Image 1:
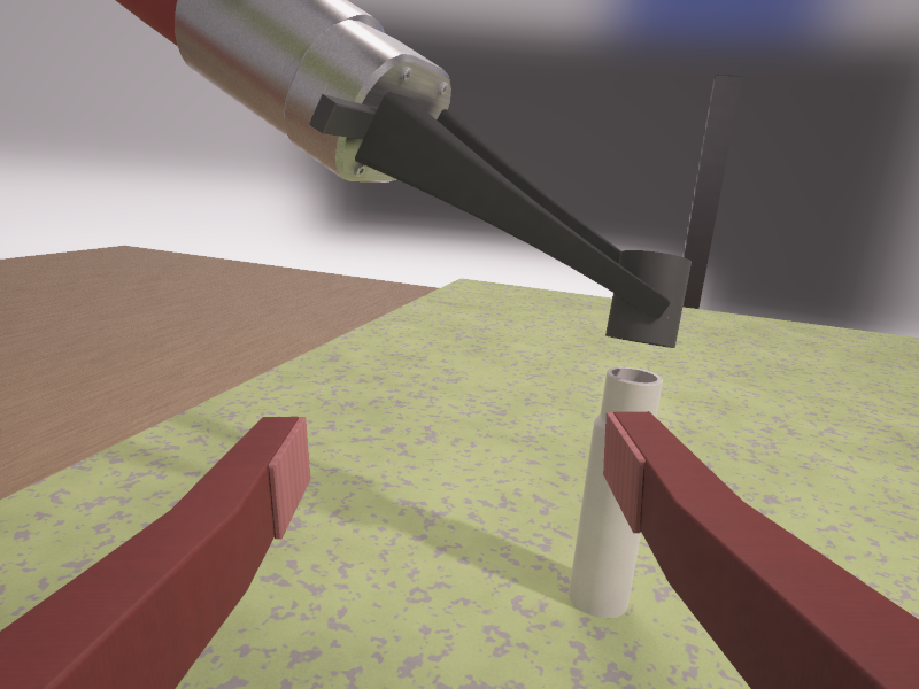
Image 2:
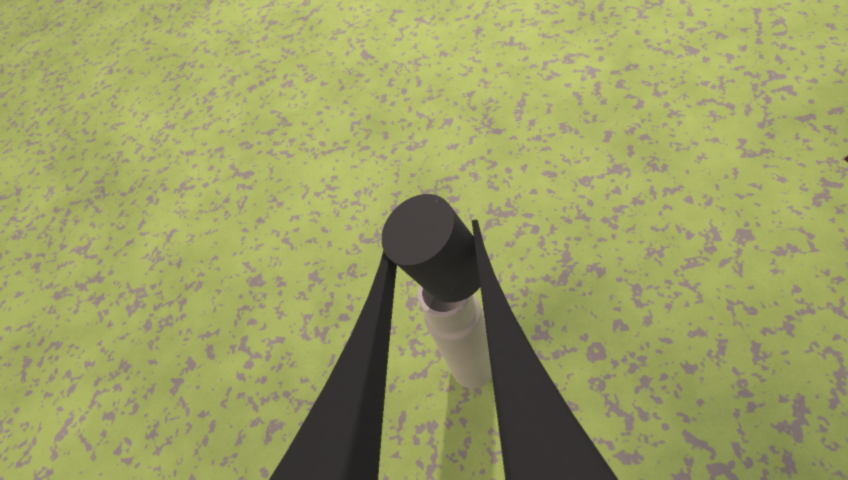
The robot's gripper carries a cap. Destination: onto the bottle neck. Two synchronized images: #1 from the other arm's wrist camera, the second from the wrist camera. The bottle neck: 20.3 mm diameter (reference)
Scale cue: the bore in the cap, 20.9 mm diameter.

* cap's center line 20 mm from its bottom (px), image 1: (650, 286)
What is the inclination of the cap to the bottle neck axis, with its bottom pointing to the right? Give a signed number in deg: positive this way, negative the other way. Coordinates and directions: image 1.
-1.4
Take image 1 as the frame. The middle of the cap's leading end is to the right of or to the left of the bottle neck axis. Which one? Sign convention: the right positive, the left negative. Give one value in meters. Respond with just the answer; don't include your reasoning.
0.000
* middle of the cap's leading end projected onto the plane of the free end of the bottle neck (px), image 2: (461, 287)
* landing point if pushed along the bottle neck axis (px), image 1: (633, 380)
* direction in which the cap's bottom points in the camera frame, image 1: [-0.18, 0.98, 0.03]
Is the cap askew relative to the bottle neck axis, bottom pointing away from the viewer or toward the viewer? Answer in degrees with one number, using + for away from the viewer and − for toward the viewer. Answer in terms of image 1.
-14.3
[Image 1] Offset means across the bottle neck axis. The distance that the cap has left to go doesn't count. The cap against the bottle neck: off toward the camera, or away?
toward the camera
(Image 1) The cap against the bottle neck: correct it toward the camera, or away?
away
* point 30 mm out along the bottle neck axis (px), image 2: (428, 251)
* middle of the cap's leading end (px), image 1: (639, 342)
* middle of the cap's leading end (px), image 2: (455, 270)
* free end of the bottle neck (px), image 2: (443, 291)
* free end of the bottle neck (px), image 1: (634, 375)
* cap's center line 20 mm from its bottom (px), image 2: (431, 244)
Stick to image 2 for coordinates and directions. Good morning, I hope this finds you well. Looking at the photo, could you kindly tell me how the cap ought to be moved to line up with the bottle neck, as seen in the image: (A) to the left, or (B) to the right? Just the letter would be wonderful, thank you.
A
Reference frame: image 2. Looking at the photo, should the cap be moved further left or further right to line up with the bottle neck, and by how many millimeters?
Further left, 7 mm
